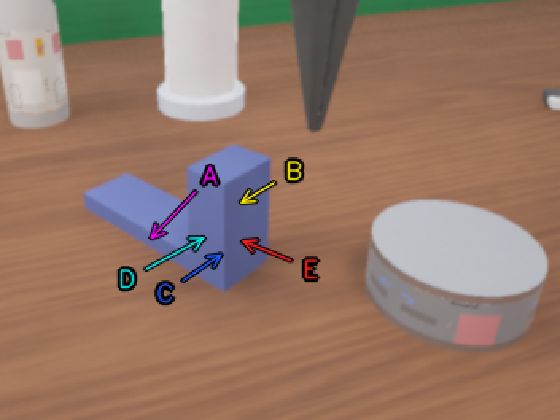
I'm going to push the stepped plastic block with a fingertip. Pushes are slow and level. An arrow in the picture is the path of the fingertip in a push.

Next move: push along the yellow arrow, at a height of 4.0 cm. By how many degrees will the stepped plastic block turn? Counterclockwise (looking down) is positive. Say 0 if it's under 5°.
-13
